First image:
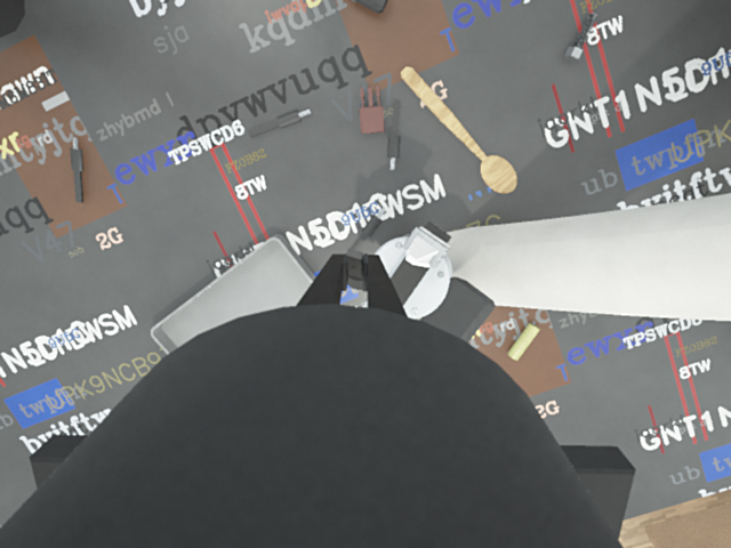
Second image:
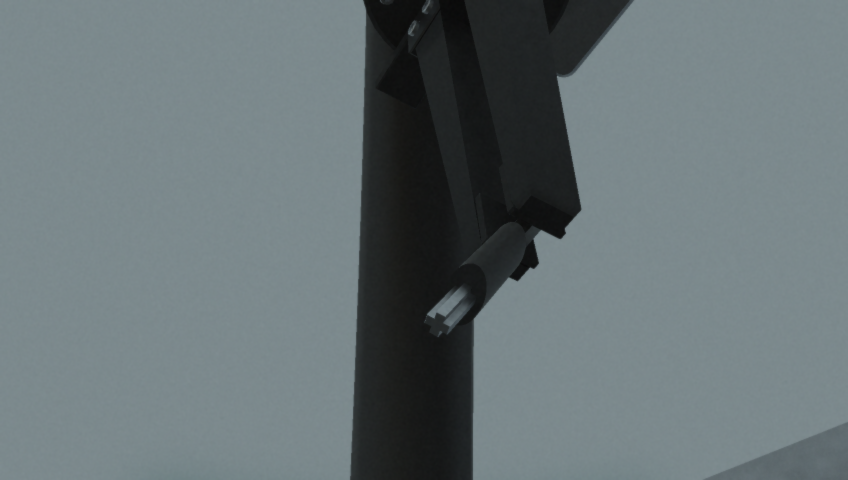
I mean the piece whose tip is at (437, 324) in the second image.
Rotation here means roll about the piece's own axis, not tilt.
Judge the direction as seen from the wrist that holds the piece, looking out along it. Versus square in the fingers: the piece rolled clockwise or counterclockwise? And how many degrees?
clockwise, 17 deg

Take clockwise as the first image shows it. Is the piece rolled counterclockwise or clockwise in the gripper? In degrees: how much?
clockwise, 17 deg

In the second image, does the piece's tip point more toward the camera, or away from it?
toward
